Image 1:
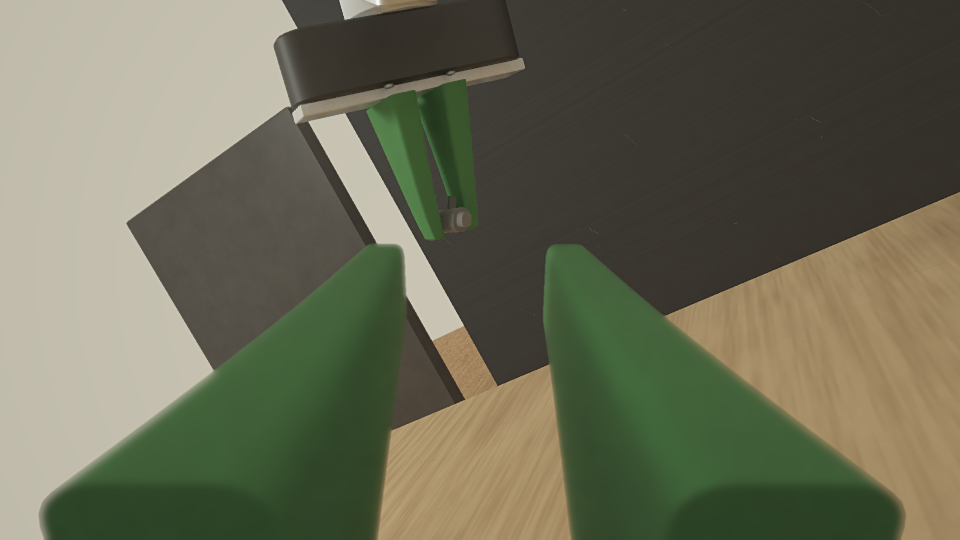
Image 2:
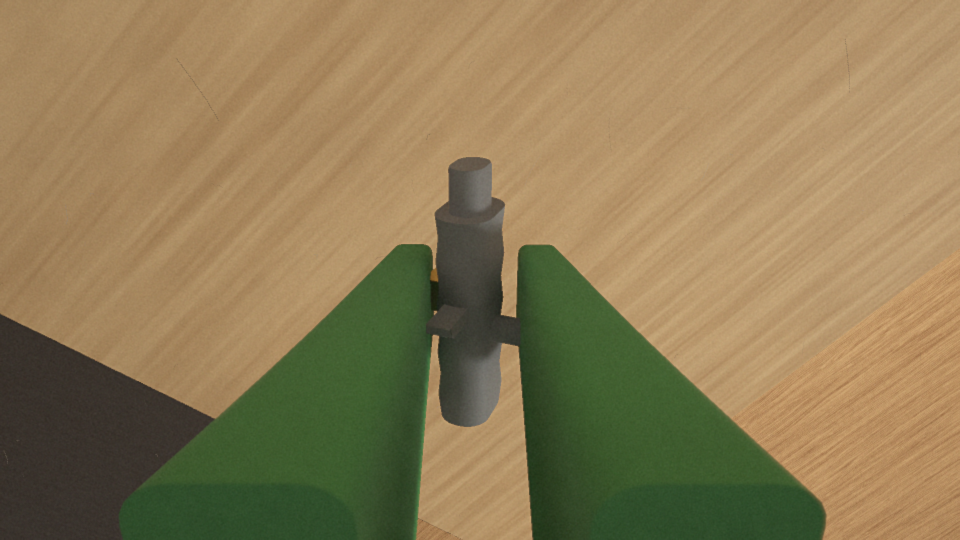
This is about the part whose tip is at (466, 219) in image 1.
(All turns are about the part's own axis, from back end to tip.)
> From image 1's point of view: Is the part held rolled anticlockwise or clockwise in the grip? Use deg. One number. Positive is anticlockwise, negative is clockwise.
-21
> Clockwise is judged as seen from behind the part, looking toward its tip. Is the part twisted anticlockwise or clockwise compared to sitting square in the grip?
anticlockwise
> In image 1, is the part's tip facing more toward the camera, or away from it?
toward
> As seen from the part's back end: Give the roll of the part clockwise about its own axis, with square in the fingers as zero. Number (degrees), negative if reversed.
-21
